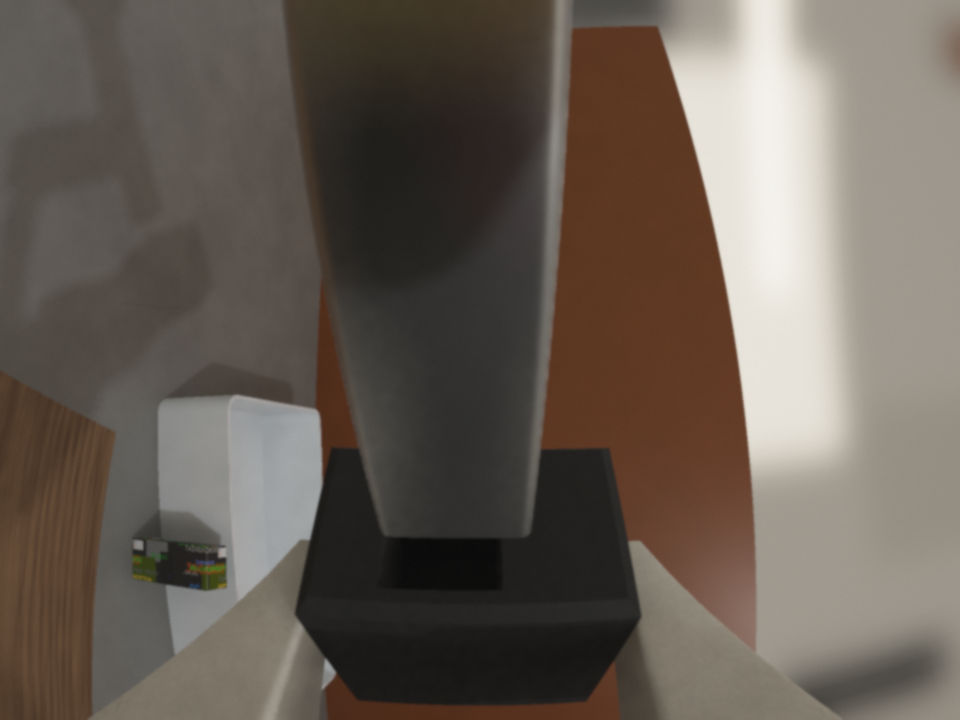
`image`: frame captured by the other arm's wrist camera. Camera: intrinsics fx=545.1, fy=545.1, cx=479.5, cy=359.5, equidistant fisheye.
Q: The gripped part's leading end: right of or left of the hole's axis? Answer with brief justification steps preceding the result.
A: Tip at (457, 478), hole at (441, 537)
Gap along the axis ≈ 15.5 mm
Pushed straight in, it lands at (461, 551)
Its miss has a component of 18.1 px right
Scale that way ≈ 7.75 px/mm
Offset = 18.1 / 7.75 = 2.3 mm
=> Right
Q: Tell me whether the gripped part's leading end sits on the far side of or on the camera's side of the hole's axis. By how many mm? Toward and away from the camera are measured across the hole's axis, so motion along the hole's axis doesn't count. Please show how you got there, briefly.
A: Tip at (457, 478), hole at (441, 537)
Gap along the axis ≈ 15.5 mm
Pushed straight in, it lands at (461, 551)
Its miss has a component of 14.9 px towards the camera
Scale that way ≈ 6.53 px/mm
Offset = 14.9 / 6.53 = 2.3 mm
=> Camera's side, 2.3 mm
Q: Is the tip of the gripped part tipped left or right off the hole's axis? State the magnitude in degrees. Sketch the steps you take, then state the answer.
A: Tip at (457, 478)
30 mm back along its center line: (442, 210)
If it were straight, that would be at (445, 211)
The difference has a component of 3.0 px left
At about 14.06 px/mm, that's 3.0 / 14.06 = 0.2 mm
Its tail end leans asin(0.2 / 30) = 0° that way
=> 0°
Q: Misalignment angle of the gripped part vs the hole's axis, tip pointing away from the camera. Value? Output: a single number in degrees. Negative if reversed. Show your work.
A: Tip at (457, 478)
30 mm back along its center line: (442, 210)
If it were straight, that would be at (445, 211)
The difference has a component of 1.7 px away from the camera
At about 5.69 px/mm, that's 1.7 / 5.69 = 0.3 mm
Its tail end leans asin(0.3 / 30) = 1° that way, so its tip points towards the camera
=> -1
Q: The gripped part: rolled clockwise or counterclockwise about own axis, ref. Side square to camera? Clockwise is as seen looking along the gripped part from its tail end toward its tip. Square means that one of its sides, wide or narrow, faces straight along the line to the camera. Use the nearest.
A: Clockwise
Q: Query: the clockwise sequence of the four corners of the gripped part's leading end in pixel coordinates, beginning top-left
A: (395, 427), (524, 427), (532, 537), (378, 536)
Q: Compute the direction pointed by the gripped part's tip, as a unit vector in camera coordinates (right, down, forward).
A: [0.01, 0.77, 0.63]
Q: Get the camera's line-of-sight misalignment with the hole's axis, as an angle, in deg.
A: 32°
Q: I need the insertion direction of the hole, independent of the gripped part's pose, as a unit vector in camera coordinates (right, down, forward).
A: [0.00, 0.77, 0.64]
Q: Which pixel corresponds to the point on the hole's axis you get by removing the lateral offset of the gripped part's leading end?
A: (434, 463)
